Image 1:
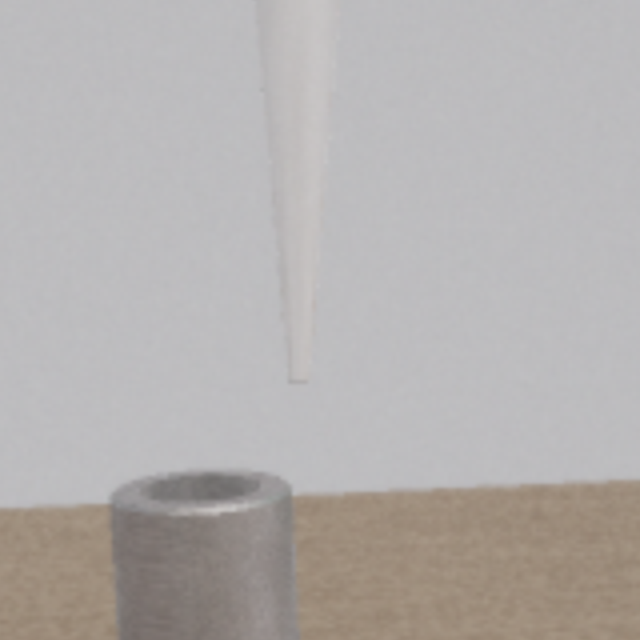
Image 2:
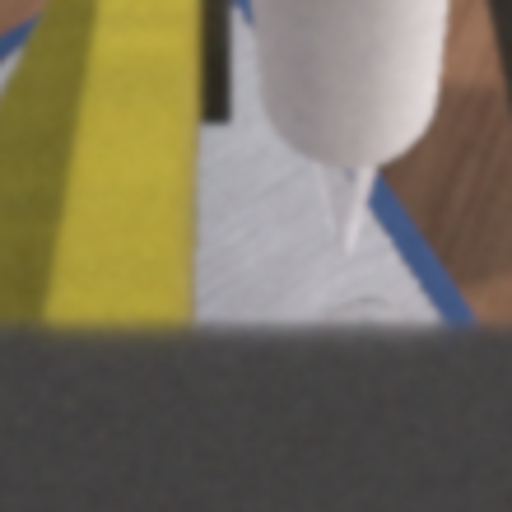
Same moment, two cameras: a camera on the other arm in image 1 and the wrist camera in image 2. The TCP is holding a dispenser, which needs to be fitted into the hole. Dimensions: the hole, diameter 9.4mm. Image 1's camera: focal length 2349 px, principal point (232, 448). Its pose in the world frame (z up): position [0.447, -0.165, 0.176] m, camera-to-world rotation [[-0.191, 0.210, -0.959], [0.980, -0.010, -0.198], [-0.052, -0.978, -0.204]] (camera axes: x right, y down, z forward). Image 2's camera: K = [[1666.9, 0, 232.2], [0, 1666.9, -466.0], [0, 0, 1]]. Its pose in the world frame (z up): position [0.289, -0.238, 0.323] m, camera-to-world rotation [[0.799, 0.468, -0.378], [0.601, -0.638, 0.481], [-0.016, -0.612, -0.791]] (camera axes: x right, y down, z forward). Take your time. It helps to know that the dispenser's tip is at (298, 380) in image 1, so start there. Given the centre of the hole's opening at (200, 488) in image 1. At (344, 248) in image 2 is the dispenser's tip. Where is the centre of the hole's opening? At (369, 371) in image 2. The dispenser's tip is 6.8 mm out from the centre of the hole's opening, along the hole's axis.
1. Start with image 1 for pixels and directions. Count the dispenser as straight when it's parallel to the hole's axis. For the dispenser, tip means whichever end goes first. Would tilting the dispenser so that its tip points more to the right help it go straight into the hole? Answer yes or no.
yes
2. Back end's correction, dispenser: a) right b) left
b
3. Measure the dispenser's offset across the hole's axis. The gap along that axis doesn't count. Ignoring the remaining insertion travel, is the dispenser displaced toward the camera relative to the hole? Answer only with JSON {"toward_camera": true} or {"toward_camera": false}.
{"toward_camera": false}
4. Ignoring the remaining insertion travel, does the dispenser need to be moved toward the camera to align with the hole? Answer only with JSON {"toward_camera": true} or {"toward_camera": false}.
{"toward_camera": true}
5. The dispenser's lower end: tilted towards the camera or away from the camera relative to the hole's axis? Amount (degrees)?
3 deg towards
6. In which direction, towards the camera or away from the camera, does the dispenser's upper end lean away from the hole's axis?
away
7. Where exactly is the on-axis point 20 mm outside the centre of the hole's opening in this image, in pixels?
(185, 227)
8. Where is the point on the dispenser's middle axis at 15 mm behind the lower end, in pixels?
(298, 188)
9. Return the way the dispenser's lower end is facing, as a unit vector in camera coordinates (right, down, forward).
[0.01, 0.99, 0.15]
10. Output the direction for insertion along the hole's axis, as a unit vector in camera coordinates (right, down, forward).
[0.05, 0.98, 0.20]
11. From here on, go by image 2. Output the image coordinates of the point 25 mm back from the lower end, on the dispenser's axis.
(345, 155)
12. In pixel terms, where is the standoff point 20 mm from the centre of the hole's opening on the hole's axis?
(380, 324)
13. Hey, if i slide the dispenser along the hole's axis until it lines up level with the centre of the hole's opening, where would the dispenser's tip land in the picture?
(341, 265)
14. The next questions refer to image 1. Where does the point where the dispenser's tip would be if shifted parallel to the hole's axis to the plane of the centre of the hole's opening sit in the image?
(302, 464)
